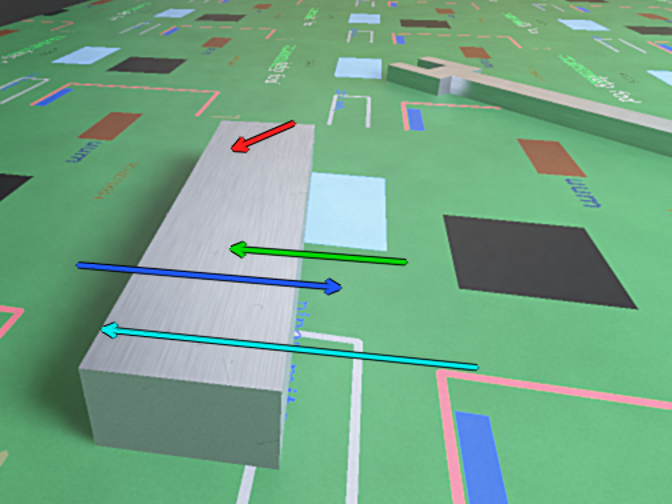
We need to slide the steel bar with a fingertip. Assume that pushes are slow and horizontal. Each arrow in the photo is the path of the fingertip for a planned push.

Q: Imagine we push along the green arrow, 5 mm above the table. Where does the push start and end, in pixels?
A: From (404, 262) to (232, 248)

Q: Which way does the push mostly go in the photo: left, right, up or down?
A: left

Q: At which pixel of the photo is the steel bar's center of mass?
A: (240, 233)

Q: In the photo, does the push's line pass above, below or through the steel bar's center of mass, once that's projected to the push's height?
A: Through it

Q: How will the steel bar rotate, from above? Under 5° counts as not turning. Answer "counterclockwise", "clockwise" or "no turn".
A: no turn
